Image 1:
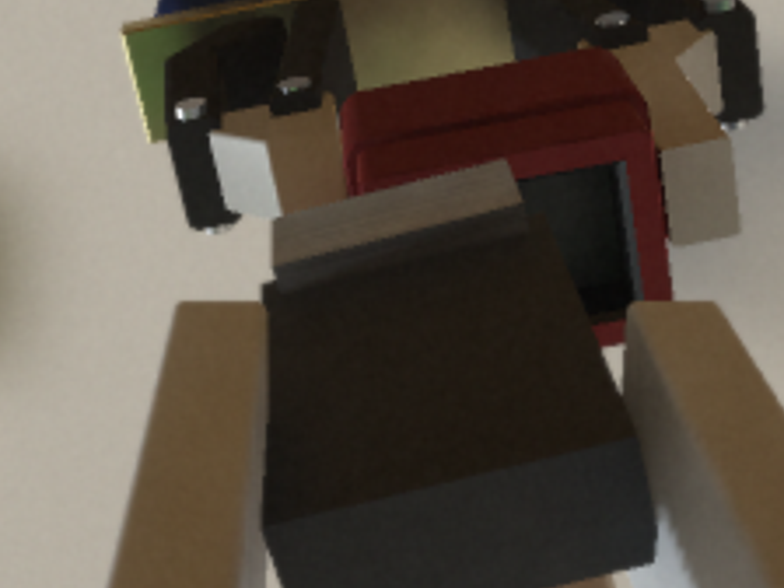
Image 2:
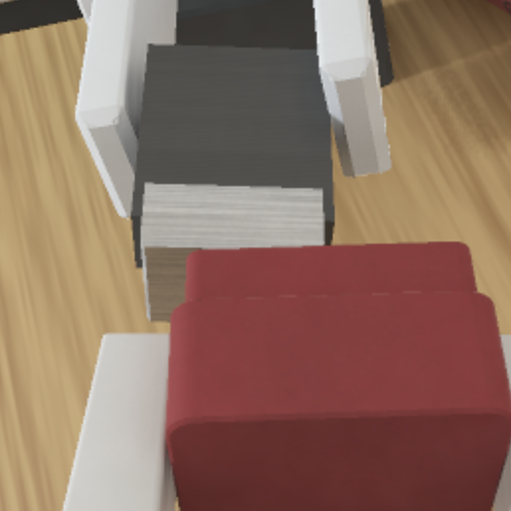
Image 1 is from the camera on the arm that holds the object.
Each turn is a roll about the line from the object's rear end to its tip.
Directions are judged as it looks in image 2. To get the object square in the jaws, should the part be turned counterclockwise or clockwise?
counterclockwise
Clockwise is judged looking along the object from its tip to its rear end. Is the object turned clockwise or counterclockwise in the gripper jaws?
clockwise
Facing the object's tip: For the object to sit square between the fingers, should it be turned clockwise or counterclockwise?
counterclockwise
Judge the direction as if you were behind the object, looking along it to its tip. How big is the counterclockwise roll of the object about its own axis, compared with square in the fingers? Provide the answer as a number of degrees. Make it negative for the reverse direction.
15
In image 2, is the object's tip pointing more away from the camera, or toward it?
toward
